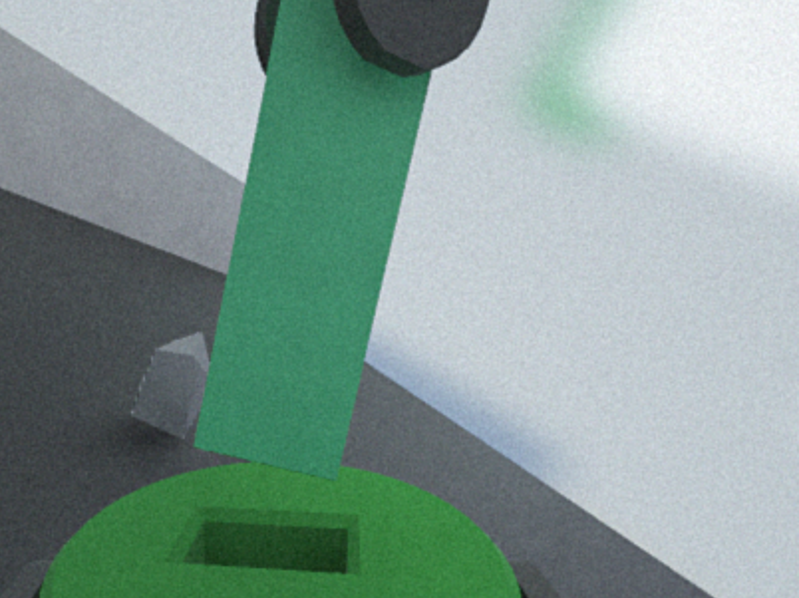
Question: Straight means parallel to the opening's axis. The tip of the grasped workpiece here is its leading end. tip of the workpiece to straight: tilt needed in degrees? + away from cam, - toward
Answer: +5.5°
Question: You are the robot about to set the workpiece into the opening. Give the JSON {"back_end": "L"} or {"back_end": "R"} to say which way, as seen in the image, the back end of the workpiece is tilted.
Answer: {"back_end": "R"}
